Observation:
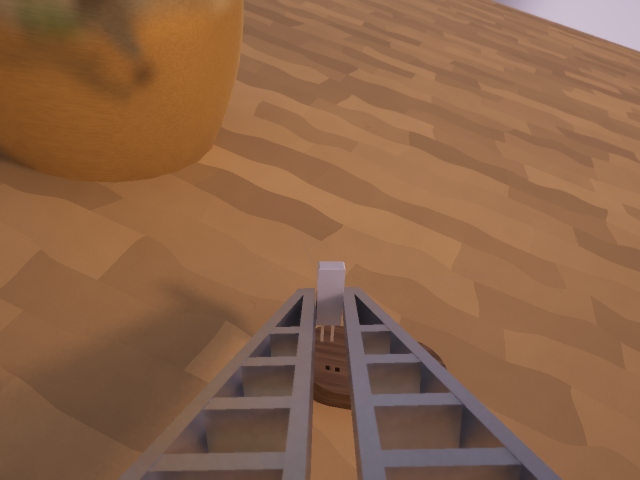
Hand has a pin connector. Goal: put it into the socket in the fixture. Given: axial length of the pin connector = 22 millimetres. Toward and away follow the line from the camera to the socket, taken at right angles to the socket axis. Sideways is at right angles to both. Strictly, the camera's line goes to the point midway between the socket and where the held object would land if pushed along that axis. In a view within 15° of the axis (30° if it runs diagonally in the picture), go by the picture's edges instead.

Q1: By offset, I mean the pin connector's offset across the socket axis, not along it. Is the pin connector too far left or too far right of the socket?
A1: left
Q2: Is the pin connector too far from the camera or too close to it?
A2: Too far from the camera, by 2.1 mm.
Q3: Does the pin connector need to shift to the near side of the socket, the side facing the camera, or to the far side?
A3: near
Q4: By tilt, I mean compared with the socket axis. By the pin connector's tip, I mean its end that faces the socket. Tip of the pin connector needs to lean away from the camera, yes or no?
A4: Yes
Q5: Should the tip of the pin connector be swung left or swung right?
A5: It should be swung left.
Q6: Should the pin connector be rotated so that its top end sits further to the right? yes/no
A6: yes
